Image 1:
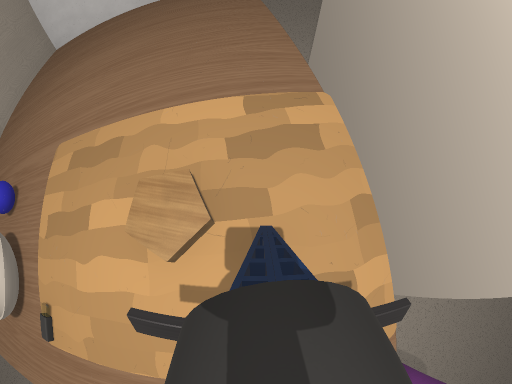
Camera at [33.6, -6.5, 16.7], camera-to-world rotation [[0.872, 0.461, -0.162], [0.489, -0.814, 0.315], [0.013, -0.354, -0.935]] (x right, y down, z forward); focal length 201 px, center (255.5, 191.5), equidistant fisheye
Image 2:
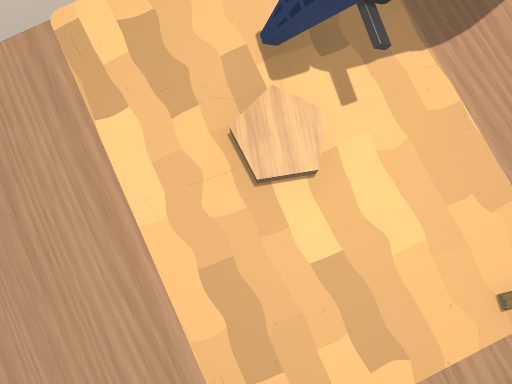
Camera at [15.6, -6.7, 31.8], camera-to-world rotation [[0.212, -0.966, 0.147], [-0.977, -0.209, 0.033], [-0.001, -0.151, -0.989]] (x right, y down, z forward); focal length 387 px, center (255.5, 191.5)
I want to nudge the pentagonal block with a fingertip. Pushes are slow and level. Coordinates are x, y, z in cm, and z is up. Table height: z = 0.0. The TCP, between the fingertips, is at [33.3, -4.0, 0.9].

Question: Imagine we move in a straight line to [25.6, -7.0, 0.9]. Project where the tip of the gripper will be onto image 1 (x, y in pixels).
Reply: [168, 219]

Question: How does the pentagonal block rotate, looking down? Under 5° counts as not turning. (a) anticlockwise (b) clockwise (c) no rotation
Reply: c

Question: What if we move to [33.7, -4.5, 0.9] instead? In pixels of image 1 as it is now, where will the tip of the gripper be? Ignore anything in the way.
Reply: [268, 243]

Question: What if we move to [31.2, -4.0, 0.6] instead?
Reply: [243, 223]

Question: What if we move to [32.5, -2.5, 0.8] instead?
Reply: [266, 214]
